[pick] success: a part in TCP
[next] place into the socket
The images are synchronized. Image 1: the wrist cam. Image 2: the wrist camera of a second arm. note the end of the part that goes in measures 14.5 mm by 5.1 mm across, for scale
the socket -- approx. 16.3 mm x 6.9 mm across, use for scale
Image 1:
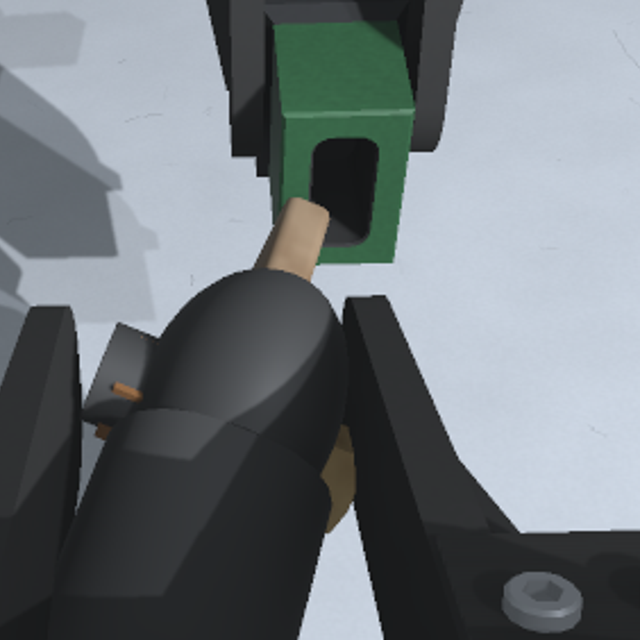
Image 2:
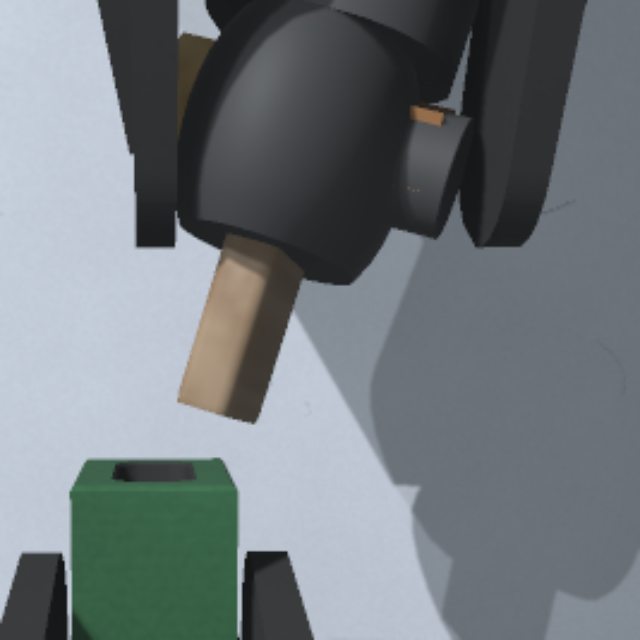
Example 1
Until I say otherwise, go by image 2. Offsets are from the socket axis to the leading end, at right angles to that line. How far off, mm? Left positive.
-6 mm

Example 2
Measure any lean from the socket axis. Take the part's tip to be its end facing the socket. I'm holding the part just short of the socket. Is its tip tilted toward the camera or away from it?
Toward the camera.

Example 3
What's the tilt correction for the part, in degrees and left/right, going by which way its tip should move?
17.1° right

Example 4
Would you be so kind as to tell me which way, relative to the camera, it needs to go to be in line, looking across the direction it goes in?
Toward the camera

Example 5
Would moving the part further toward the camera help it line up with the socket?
Yes

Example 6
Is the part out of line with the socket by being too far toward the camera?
No
